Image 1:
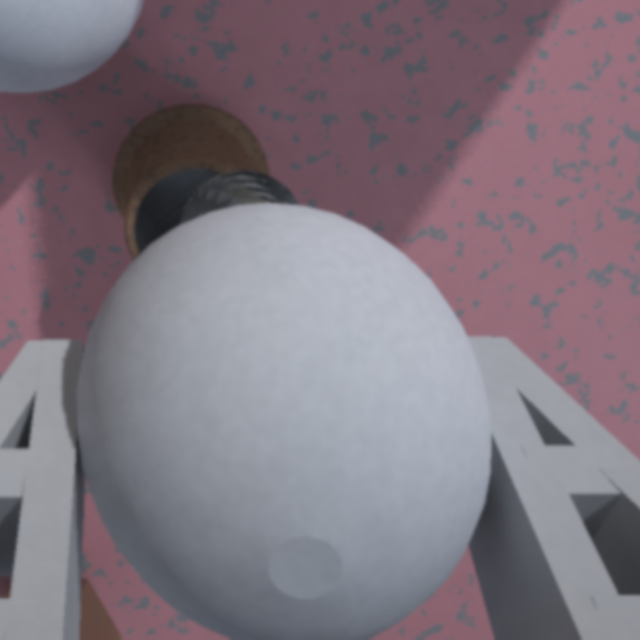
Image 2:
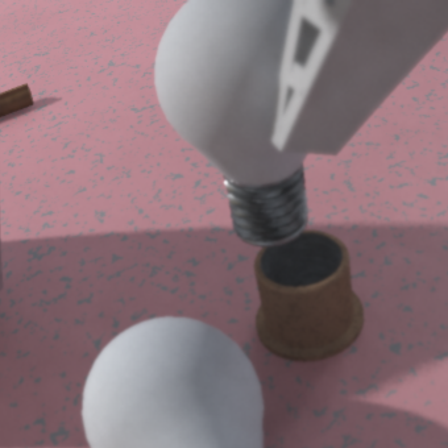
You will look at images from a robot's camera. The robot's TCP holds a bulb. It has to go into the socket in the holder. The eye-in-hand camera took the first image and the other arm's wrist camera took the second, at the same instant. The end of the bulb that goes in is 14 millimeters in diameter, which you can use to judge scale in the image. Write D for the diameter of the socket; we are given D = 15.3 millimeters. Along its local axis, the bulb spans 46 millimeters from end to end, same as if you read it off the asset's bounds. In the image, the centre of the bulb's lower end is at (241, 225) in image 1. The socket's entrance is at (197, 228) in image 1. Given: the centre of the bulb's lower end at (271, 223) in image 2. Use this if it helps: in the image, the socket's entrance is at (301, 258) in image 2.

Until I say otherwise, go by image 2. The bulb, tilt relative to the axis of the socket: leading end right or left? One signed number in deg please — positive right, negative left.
-1
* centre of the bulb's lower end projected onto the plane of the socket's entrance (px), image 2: (275, 250)
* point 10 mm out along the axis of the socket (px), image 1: (203, 268)
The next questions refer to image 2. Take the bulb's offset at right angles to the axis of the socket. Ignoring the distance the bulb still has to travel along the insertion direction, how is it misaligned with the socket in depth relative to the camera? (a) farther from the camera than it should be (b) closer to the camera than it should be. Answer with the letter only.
a
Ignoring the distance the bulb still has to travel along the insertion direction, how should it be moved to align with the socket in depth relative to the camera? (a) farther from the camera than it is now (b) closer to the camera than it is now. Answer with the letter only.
b
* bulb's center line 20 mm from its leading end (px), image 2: (258, 130)
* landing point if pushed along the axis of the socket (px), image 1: (235, 202)
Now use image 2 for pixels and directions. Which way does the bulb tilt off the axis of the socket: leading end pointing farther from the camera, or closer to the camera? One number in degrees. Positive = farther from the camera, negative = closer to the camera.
2
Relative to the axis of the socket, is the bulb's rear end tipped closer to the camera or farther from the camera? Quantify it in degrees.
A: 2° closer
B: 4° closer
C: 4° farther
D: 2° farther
A
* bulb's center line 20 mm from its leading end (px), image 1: (259, 322)
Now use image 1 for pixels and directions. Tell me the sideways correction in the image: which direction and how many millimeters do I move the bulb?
Left, 5 mm
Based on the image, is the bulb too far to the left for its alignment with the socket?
No
